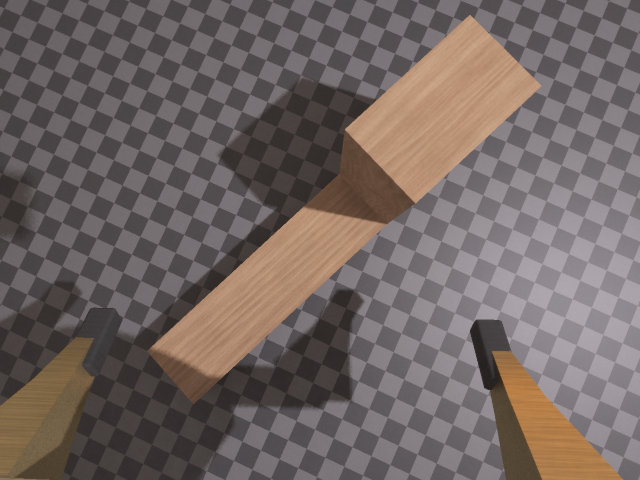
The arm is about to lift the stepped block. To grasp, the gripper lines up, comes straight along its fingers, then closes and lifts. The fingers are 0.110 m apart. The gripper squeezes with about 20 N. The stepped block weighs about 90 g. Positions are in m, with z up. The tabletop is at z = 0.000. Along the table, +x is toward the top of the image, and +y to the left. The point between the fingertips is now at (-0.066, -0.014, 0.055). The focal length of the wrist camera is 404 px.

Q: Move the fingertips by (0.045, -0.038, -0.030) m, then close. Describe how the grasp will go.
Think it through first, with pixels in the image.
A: Open fingertips: (259, 191) and (541, 198)
Their height above the table: 0.025 m
Way in: clear.
The fingers overlap it by 0.015 m from their tips.
They meet a corner or a slope.
That's too steep for friction to hold.
Answer: It slips out as the fingers close.

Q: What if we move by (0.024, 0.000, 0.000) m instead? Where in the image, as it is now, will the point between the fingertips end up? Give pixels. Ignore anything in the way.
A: (294, 242)

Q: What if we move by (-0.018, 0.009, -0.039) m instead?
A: (279, 351)
